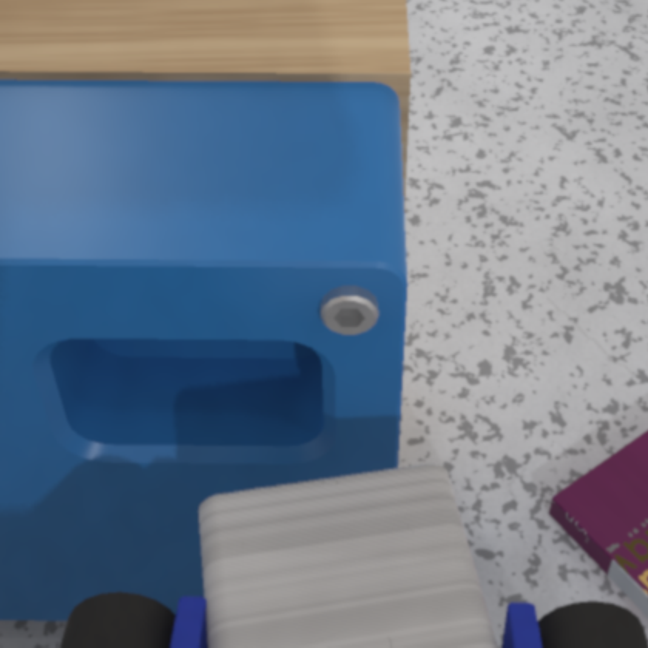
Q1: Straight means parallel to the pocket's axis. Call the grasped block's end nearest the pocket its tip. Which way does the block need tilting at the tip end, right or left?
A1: Right
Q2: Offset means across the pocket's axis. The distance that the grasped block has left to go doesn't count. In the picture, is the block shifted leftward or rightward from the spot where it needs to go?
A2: It's shifted rightward.
